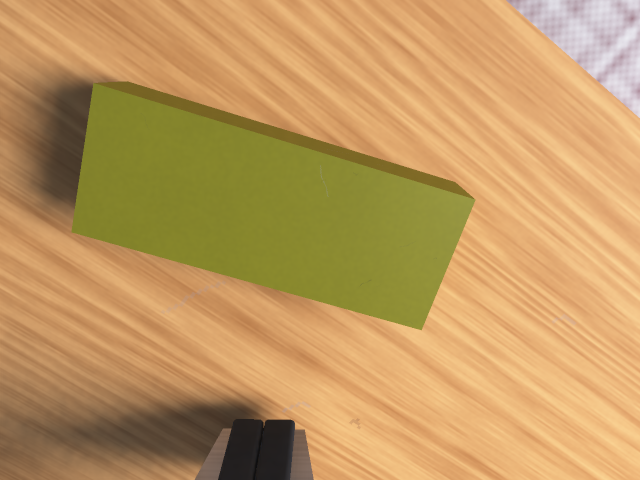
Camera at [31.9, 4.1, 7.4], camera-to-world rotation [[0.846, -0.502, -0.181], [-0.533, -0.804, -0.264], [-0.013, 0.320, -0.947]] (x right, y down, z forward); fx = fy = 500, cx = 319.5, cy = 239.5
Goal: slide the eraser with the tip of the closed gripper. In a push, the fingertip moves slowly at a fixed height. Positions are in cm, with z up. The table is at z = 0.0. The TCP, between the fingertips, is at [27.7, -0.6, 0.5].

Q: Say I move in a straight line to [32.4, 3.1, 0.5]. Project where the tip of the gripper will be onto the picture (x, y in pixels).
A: [395, 118]

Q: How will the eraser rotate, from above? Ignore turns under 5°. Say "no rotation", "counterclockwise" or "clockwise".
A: counterclockwise
